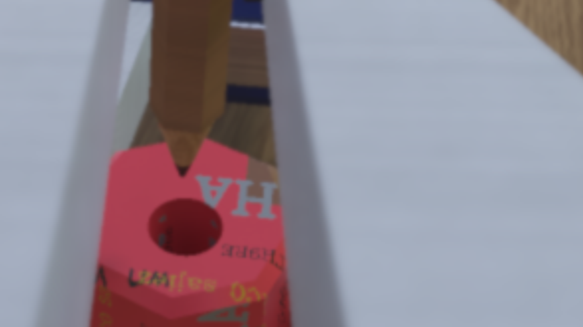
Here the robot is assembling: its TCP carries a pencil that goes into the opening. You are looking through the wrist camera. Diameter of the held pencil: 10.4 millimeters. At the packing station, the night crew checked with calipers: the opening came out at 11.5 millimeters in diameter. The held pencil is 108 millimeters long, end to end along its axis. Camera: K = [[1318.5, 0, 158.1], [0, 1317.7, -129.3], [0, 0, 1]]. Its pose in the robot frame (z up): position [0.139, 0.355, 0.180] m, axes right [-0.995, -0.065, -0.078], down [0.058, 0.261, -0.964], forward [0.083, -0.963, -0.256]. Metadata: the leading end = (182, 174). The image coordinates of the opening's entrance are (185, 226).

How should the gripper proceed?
Move the pencil 0.5 mm to the right and 3.8 mm further from the camera. Then guide it straight in.
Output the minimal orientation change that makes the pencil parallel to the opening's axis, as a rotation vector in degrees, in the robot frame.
[1, 2, 0]
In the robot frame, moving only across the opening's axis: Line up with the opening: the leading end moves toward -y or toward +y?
-y
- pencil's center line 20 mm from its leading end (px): (188, 70)
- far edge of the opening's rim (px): (185, 198)
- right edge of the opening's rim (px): (223, 227)
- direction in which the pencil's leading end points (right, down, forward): [-0.03, 0.83, 0.56]
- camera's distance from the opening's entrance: 20.7 cm
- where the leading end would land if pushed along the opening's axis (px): (181, 245)
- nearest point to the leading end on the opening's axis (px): (186, 155)
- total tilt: 2 degrees
